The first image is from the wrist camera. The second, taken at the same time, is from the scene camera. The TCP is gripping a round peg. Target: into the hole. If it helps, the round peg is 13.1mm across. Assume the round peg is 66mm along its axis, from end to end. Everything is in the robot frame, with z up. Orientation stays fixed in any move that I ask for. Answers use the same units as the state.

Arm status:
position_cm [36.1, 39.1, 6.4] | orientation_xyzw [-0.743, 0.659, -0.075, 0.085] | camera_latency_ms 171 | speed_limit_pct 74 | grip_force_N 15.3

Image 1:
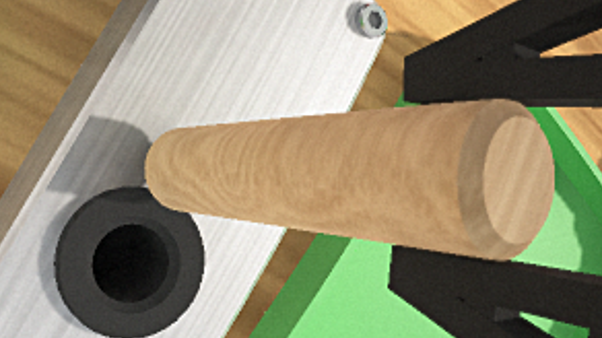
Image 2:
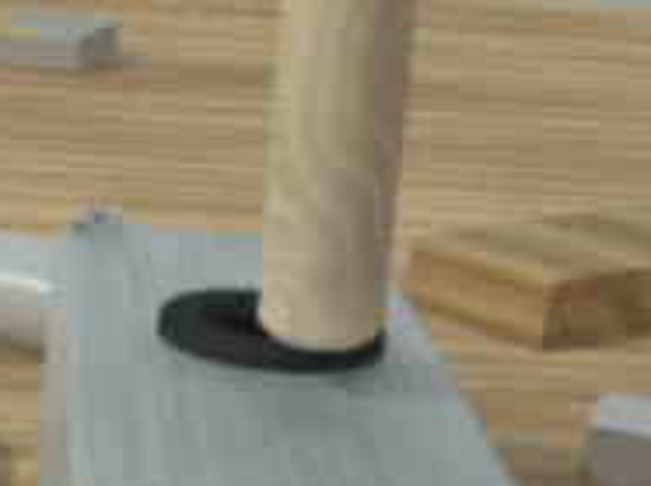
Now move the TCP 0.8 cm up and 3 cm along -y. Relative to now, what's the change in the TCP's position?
[0.0, -3.0, 0.8]
